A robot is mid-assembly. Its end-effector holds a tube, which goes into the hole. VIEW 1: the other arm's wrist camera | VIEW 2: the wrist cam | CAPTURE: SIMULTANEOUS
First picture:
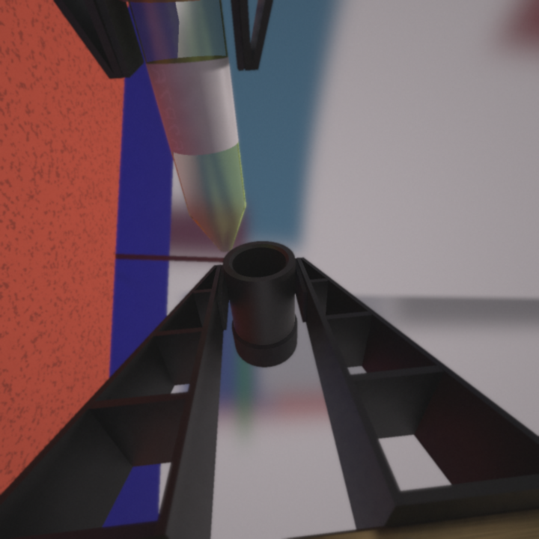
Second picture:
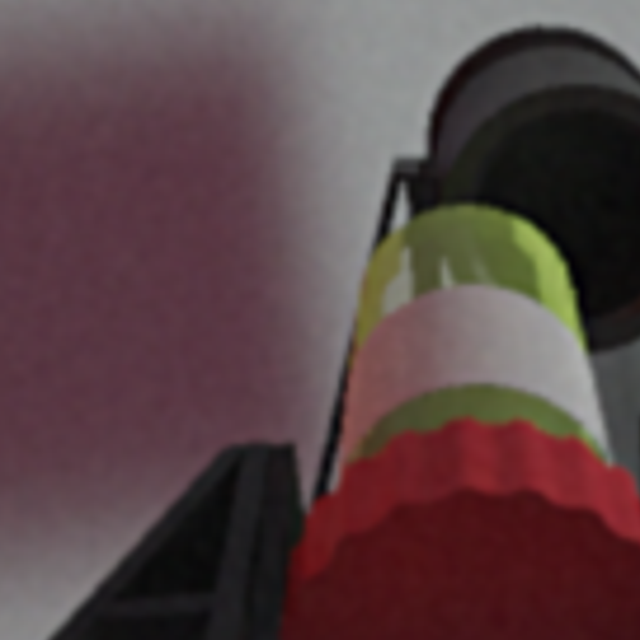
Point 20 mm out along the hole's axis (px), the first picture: (255, 219)
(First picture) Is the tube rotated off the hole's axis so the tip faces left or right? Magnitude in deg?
Right, 0.9 degrees
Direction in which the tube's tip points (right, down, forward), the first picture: [0.05, 0.74, 0.67]
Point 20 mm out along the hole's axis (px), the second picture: (594, 261)
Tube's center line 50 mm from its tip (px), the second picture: (472, 428)
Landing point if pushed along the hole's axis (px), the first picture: (228, 262)
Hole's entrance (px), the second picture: (578, 223)
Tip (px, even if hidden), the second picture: (461, 246)
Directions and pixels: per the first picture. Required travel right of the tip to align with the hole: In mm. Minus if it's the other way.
14.2
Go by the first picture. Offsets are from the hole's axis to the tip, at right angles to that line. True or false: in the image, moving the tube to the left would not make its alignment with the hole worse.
False
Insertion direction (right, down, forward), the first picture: [0.05, 0.81, 0.59]
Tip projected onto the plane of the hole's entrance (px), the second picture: (459, 232)
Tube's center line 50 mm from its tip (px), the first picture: (200, 123)
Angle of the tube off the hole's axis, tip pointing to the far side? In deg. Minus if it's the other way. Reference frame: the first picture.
6.0
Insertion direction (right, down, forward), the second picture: [-0.06, -0.32, 0.95]
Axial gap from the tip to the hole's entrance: 7.5 mm
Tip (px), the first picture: (225, 248)
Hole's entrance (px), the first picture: (258, 259)
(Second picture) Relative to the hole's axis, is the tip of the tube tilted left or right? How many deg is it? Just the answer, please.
Right, 0.2 degrees
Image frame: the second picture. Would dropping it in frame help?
No
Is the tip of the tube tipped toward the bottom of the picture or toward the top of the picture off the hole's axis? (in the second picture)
Up
